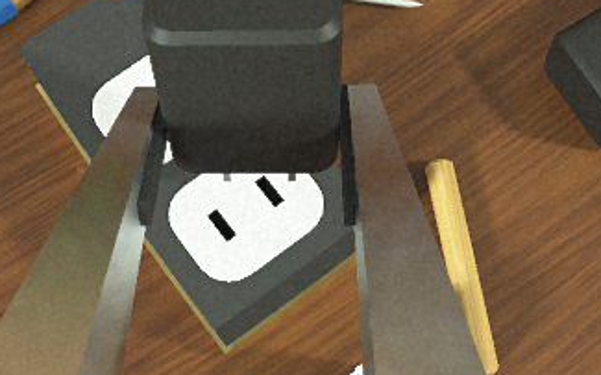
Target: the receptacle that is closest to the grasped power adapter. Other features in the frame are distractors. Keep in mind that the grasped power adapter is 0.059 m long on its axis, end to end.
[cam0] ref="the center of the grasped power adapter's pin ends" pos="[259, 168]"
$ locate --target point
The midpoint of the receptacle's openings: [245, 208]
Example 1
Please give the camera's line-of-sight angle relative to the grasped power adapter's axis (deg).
29 degrees

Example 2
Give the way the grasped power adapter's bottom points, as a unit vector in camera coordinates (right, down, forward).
[0.02, 0.67, 0.74]

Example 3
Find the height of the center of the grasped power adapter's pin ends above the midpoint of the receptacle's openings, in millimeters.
18.3 mm

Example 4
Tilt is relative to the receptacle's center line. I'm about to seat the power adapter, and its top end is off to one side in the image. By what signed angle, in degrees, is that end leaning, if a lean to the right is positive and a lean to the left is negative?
4°

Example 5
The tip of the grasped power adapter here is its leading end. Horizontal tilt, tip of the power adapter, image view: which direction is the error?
Left

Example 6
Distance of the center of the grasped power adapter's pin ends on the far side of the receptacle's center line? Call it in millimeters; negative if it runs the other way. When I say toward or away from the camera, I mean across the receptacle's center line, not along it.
1.4

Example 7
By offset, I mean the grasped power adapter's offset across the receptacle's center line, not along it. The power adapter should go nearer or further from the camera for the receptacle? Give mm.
Nearer, 1.4 mm.

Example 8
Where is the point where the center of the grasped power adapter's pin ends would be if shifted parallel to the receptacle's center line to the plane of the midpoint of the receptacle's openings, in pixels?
[266, 196]

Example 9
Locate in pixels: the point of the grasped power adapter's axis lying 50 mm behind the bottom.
[245, 16]

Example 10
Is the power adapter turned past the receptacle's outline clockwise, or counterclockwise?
clockwise

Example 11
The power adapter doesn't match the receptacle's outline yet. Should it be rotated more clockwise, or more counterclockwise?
It should be rotated more counterclockwise.

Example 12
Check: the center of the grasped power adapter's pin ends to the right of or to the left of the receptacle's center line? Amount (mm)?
Right, 5.0 mm

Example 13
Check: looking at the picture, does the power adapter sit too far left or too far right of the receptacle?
Too far right

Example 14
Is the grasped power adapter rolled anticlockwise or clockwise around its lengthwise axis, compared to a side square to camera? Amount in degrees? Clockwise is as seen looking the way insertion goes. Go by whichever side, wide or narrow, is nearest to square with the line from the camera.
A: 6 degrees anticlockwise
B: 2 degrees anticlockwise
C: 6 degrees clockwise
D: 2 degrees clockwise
C

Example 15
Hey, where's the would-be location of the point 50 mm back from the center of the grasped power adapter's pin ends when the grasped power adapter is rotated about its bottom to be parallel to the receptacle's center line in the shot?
[234, 61]

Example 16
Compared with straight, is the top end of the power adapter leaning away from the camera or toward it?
Away

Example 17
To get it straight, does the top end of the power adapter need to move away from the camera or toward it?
Toward
